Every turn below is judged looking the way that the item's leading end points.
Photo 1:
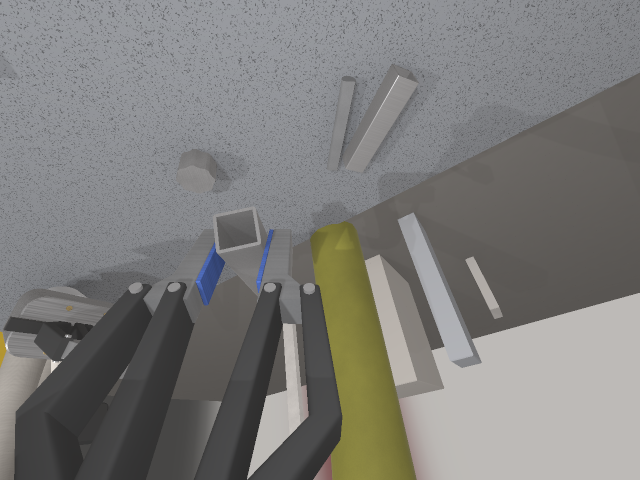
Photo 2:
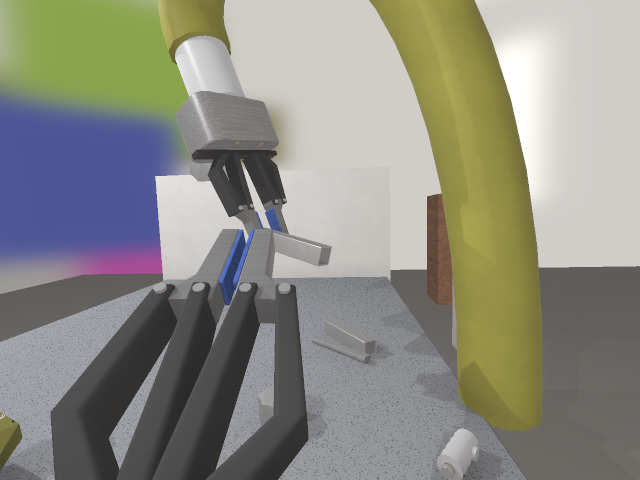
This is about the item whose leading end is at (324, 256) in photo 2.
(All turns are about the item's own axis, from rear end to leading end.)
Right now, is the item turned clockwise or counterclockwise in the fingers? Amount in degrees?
Counterclockwise, 14°
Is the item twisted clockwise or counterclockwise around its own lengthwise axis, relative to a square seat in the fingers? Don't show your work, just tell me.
Counterclockwise
